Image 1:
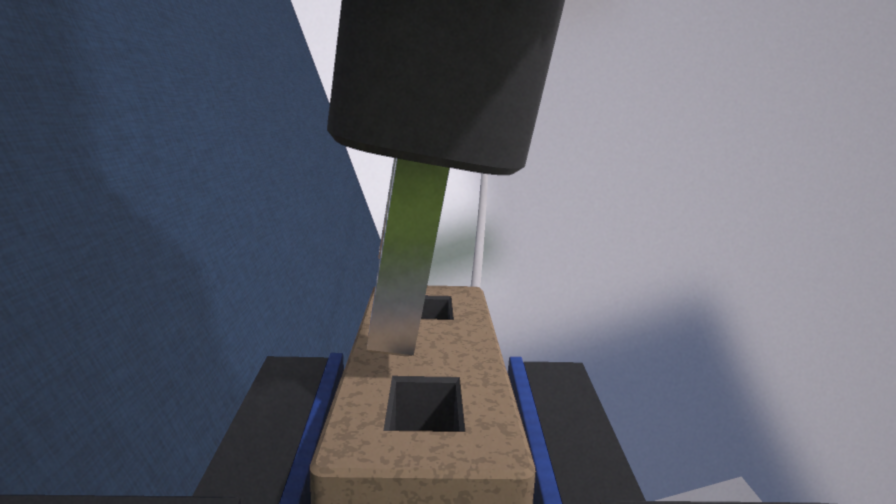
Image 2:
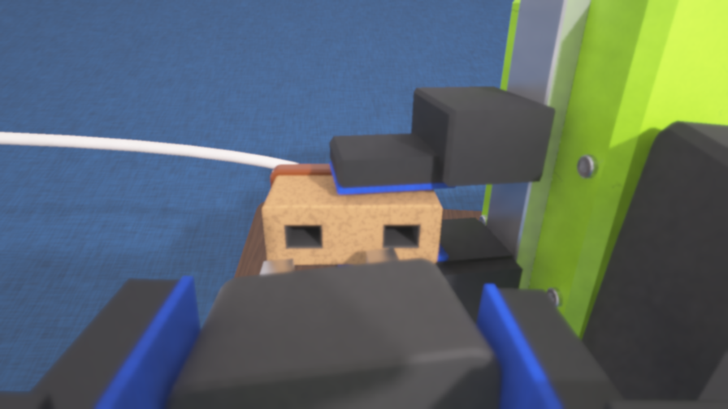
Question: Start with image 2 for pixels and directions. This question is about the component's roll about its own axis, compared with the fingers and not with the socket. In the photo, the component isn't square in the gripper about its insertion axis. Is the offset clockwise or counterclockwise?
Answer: Counterclockwise

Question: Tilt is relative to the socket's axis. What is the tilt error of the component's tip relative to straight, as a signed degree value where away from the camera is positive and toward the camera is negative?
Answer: +9.0°

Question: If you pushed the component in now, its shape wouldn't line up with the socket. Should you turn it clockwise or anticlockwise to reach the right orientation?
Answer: Turn it clockwise.

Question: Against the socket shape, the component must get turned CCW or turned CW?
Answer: CW

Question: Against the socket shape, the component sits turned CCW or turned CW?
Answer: CCW

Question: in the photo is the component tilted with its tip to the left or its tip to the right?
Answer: left

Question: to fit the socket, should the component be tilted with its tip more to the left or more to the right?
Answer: right

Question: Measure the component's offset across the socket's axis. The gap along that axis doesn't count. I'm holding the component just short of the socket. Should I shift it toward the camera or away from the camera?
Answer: I should shift it toward the camera.

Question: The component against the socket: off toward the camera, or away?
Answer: away

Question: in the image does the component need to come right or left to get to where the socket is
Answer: right

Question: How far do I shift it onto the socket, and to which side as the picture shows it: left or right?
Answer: 4.7 mm to the right

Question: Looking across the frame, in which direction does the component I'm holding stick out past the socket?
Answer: To the left.
